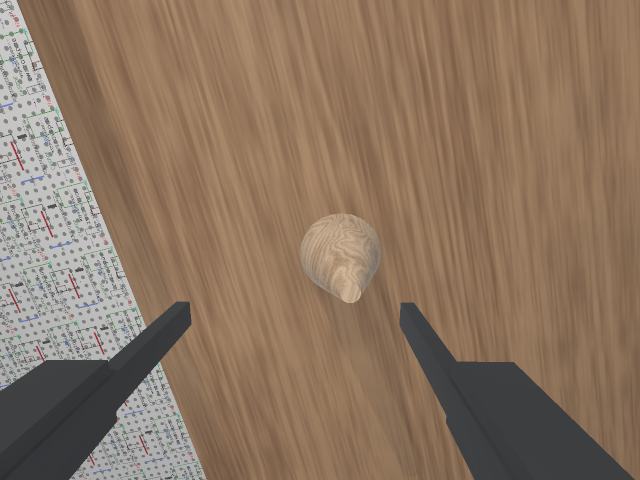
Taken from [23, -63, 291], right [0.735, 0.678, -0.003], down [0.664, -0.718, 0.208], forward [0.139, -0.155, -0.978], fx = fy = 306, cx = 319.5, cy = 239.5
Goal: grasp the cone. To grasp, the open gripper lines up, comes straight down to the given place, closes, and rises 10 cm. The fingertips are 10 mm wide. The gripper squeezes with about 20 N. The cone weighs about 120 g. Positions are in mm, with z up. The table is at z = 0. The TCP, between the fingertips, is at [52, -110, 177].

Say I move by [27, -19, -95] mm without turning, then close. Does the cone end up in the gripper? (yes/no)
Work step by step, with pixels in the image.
Open fingertips: [259, 296] and [373, 296]
Their height above the table: 82 mm
Way in: clear.
The fingers overlap it by 20 mm from their tips.
They only catch its edge, so the first finger pushes it aside.
Answer: no

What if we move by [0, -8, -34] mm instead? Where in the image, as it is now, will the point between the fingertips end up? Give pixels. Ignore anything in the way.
[290, 293]

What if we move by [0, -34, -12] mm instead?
[247, 351]

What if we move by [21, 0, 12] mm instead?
[334, 361]

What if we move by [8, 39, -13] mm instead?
[373, 248]

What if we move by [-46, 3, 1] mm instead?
[210, 230]

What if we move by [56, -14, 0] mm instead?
[371, 416]

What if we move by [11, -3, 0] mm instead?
[310, 333]

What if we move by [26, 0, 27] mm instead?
[347, 398]
